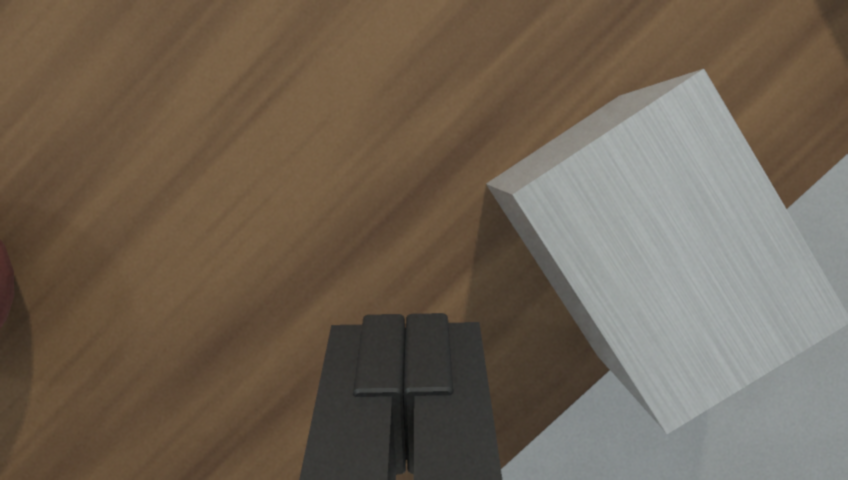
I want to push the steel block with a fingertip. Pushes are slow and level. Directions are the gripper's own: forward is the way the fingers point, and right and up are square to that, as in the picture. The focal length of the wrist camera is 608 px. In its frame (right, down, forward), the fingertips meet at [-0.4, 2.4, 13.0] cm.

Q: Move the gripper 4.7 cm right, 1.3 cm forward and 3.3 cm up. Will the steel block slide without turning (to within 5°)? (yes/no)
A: no
